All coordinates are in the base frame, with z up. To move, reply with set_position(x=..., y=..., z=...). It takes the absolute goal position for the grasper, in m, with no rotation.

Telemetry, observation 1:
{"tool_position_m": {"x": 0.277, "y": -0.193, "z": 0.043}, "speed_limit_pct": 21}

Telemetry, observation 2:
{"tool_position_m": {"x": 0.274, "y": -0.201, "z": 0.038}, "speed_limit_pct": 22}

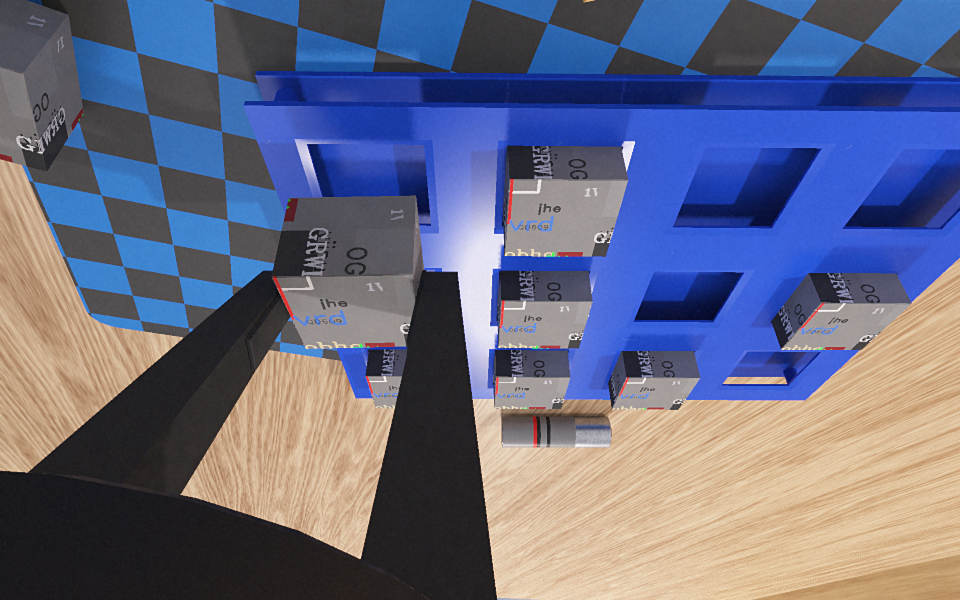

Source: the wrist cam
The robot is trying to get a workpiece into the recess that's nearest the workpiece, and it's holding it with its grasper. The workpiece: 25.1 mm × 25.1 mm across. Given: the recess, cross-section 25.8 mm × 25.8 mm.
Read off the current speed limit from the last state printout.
22%
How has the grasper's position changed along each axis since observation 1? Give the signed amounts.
{"x": -0.003, "y": -0.008, "z": -0.005}
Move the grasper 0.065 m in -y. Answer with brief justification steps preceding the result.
Now at {"x": 0.274, "y": -0.201, "z": 0.038}
Move by {"x": 0.000, "y": -0.065, "z": 0.000}
x: 0.274 + 0.000 = 0.274
y: -0.201 - 0.065 = -0.266
z: 0.038 + 0.000 = 0.038
Answer: set_position(x=0.274, y=-0.266, z=0.038)
